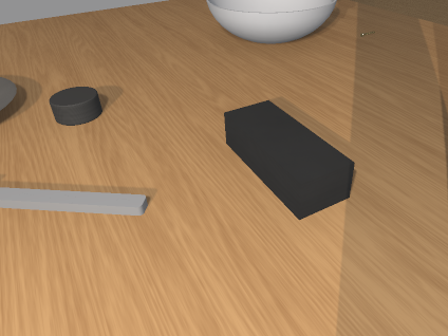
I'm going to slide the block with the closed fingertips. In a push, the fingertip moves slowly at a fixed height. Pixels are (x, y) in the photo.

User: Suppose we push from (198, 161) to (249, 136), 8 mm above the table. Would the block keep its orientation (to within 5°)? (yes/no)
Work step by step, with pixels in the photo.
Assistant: In the photo, it goes mostly right.
The center of mass is at (281, 151). Projected to the push's height, it's at (281, 159).
The push's line passes above the center of mass.
Pushing right, above the center of mass, turns it clockwise.
Answer: no
